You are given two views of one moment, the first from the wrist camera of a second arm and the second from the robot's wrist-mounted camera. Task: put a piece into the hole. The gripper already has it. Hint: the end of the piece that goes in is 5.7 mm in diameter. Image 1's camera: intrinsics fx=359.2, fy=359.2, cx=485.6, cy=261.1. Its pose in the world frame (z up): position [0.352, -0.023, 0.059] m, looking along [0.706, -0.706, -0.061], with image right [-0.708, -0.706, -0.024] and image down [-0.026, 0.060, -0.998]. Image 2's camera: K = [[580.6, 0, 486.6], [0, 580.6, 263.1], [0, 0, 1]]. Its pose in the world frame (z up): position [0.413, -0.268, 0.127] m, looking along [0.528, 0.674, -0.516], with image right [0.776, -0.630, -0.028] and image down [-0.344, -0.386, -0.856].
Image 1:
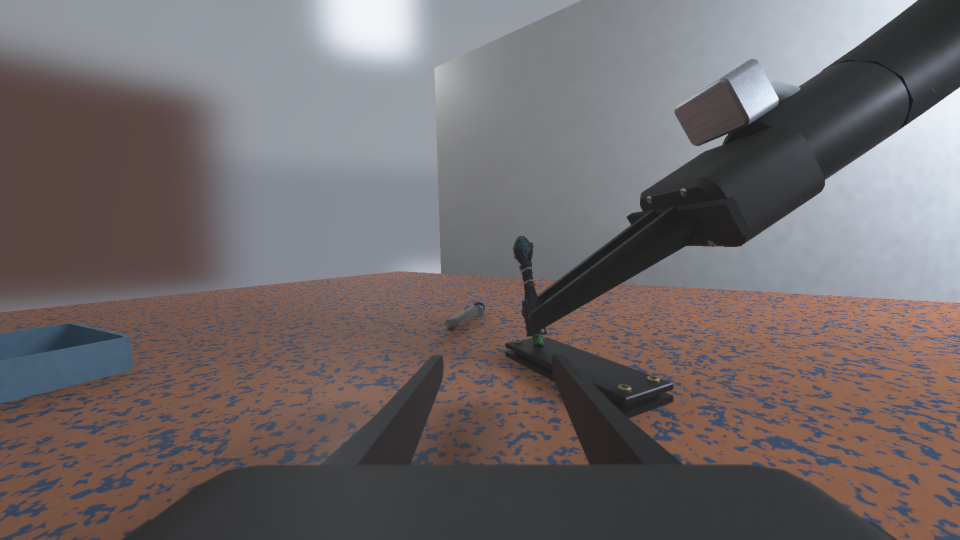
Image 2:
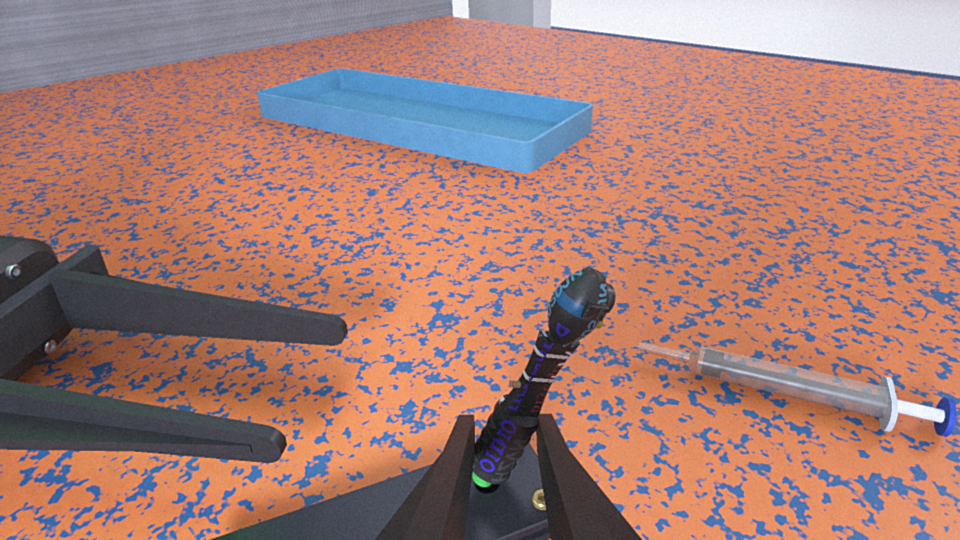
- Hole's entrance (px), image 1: [538, 346]
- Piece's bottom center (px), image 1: [538, 344]
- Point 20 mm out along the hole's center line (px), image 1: [537, 311]
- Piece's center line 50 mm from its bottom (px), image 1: [524, 262]
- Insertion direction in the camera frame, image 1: [0.02, 1.00, 0.06]
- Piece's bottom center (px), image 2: [481, 478]
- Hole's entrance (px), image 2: [487, 482]
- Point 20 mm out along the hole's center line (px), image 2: [485, 429]
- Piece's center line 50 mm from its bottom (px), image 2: [562, 333]
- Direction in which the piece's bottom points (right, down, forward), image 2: [-0.37, 0.82, 0.43]
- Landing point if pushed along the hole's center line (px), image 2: [482, 482]
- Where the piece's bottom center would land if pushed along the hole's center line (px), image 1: [538, 346]
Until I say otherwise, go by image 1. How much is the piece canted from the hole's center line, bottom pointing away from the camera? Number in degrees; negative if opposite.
-22
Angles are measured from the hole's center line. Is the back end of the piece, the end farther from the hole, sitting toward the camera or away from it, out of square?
Away from it
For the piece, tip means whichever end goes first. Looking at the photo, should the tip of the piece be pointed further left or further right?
It should be pointed further left.
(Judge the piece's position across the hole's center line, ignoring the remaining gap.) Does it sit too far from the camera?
No.
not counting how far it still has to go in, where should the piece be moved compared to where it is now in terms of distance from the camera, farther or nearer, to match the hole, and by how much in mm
farther, 1.4 mm
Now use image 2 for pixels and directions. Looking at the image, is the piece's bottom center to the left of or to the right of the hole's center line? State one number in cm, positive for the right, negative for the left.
-0.14
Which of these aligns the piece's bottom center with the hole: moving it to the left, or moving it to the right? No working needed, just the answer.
Right
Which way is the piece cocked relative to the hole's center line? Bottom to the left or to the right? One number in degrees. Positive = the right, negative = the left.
-23
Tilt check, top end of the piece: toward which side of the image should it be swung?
Left
